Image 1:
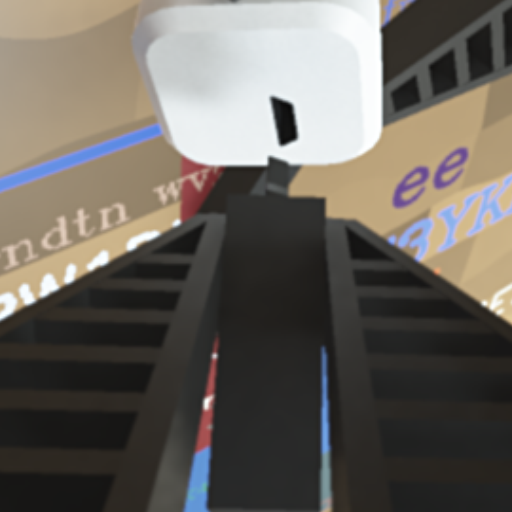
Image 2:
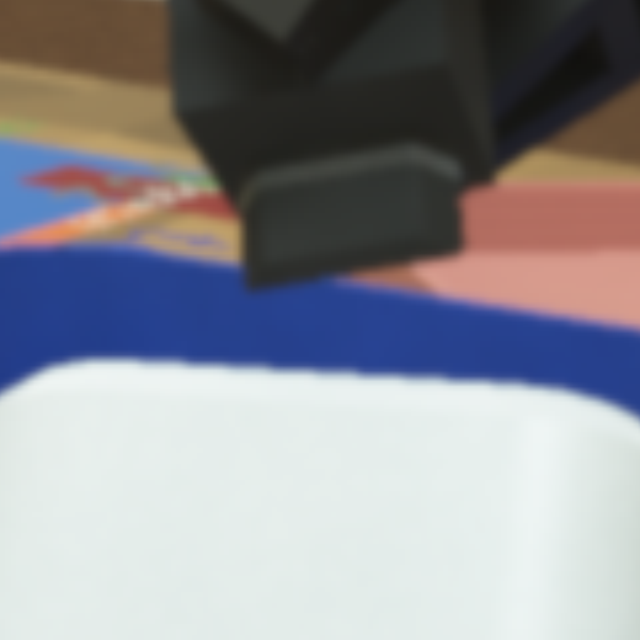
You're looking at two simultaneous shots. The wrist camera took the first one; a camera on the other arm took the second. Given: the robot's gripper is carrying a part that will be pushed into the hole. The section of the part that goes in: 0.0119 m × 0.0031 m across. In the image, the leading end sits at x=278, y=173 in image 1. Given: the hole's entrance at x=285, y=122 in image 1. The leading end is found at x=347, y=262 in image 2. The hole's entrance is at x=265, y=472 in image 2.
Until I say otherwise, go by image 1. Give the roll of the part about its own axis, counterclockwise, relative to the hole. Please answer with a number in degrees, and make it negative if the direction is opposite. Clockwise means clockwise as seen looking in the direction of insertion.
-7
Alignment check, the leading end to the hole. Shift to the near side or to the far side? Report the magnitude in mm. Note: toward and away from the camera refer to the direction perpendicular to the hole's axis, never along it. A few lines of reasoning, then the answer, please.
Image 1: leading end at x=278, y=173, hole at x=285, y=122
Image 2: leading end at x=347, y=262, hole at x=265, y=472
Let g be the gap along the axis, d the offset away from image 1's camera, and s the offset to the right in image 1
s ≈ -0.4 mm
In image 1 it looks 7.4 mm out along the axis: 0.77 g + 0.64 d = 7.4
In image 2 it looks 2.6 mm across the axis (right is positive): -0.93 d - 0.36 s = 2.6
Solving: g = 11.8 mm, d = -2.6 mm
Answer: far side, 2.6 mm
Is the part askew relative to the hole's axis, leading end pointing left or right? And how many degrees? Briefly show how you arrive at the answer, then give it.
Leading end at x=278, y=173
30 mm back along its center line: x=269, y=386
If it were straight, that would be at x=262, y=372
The difference has a component of 8.7 px right
At about 8.06 px/mm, that's 8.7 / 8.06 = 1.1 mm
Its rear end leans asin(1.1 / 30) = 2° that way, so its leading end points left
Answer: left, 2 degrees
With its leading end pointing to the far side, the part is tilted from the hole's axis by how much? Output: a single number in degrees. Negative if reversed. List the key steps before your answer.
Leading end at x=278, y=173
30 mm back along its center line: x=269, y=386
If it were straight, that would be at x=262, y=372
The difference has a component of 17.1 px to the far side
At about 3.19 px/mm, that's 17.1 / 3.19 = 5.4 mm
Its rear end leans asin(5.4 / 30) = 10° that way, so its leading end points to the near side
Answer: -10
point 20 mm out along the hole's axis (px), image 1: x=276, y=233
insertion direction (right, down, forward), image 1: [0.04, -0.81, 0.58]
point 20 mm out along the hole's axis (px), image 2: x=316, y=119
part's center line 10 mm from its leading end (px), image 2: x=336, y=93
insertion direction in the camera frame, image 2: [-0.11, 0.92, -0.38]
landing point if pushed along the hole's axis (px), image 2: x=318, y=475
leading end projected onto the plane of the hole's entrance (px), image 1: x=283, y=110
